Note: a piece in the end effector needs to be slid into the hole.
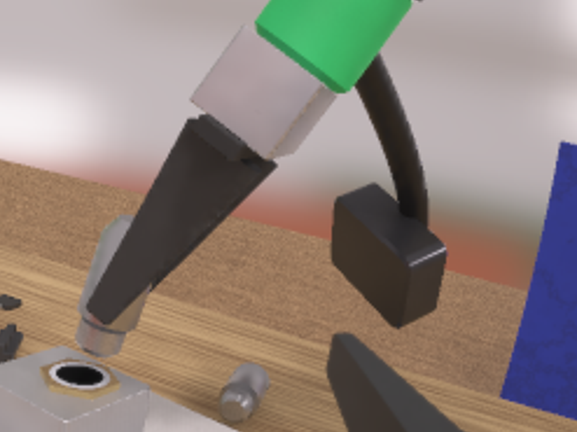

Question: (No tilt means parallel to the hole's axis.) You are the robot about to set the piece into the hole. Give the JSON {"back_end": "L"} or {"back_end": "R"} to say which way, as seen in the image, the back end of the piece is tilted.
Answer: {"back_end": "R"}
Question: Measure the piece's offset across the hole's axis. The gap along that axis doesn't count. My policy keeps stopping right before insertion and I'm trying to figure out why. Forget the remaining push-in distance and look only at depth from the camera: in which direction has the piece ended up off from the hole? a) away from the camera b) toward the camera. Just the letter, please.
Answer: b
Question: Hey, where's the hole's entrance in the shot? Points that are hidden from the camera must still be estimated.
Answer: (79, 375)
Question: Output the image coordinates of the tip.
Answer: (95, 349)
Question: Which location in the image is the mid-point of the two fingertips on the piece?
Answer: (110, 308)
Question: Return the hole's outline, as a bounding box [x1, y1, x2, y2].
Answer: [56, 365, 103, 385]
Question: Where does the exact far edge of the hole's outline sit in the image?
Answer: (81, 365)
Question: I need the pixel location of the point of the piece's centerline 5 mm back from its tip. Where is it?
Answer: (99, 338)
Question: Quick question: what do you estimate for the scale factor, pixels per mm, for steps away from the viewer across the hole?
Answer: 1.1
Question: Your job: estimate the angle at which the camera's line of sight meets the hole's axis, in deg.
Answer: 65
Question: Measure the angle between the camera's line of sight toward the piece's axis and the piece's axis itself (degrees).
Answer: 68
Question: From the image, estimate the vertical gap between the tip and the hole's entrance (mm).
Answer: 13.9
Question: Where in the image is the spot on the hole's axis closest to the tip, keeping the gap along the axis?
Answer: (84, 342)
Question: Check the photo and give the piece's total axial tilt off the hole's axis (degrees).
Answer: 11
